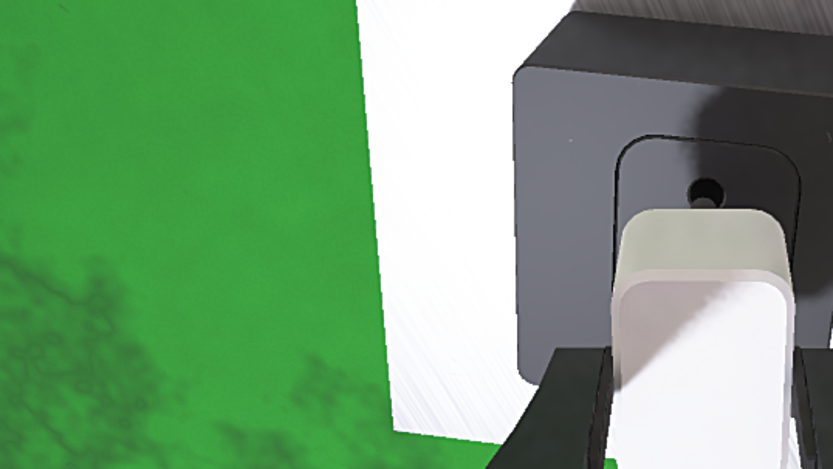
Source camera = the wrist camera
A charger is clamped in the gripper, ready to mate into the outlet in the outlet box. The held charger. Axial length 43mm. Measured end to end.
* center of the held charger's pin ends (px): (703, 264)
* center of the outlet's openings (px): (702, 248)
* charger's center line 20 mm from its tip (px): (702, 316)
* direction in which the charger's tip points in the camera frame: [0.00, -0.48, 0.88]
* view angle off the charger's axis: 23°
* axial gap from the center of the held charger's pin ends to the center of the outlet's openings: 5 mm
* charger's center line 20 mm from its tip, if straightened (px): (686, 321)
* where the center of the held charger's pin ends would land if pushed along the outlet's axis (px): (706, 251)
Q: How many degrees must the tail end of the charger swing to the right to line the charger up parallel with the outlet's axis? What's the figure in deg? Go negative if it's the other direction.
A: -6
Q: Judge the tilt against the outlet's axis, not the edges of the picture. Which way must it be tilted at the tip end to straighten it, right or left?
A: right
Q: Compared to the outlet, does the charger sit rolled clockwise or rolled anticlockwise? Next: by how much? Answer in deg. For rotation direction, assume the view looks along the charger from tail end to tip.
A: 4° anticlockwise
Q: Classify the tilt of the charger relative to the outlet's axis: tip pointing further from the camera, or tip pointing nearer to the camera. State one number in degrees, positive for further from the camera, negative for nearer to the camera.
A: 4
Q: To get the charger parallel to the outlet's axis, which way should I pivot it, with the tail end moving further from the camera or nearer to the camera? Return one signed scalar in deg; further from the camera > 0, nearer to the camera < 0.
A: 4
